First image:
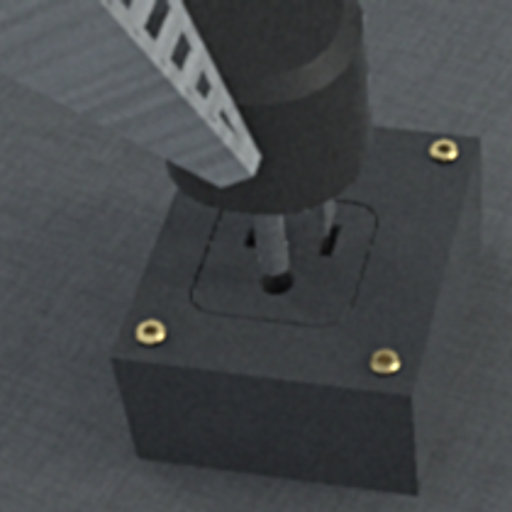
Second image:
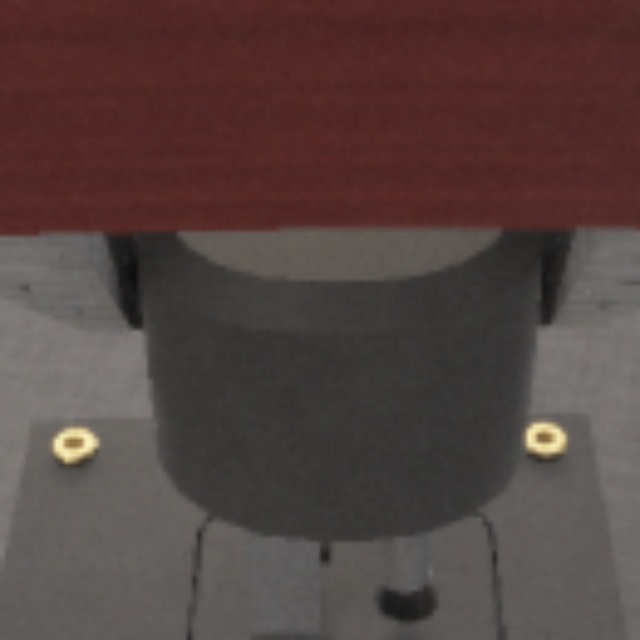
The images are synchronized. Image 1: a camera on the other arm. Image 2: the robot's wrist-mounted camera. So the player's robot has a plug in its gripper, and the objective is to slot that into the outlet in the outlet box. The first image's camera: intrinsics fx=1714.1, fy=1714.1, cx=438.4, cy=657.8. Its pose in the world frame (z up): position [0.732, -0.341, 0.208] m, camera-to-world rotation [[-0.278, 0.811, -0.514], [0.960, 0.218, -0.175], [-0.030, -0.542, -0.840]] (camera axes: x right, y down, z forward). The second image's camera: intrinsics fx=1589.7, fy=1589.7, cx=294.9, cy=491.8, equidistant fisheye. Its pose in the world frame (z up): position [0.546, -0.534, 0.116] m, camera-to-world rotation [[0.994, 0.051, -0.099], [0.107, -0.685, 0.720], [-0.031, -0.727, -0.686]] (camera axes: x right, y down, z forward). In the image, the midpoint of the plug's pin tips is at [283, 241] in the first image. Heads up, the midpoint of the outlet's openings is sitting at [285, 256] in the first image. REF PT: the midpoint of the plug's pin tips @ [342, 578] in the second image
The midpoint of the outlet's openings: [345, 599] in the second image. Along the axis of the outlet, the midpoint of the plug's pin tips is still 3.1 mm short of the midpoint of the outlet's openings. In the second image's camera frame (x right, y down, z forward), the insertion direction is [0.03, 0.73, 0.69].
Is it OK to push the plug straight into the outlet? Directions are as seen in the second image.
Yes. It's lined up and straight, so guide it straight in.
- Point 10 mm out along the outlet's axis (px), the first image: [278, 211]
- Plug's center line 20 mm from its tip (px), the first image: [269, 147]
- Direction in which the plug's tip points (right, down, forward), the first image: [0.03, 0.54, 0.84]
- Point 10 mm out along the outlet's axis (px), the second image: [344, 525]
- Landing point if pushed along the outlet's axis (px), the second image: [342, 600]
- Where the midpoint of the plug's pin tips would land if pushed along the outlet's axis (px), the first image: [285, 255]
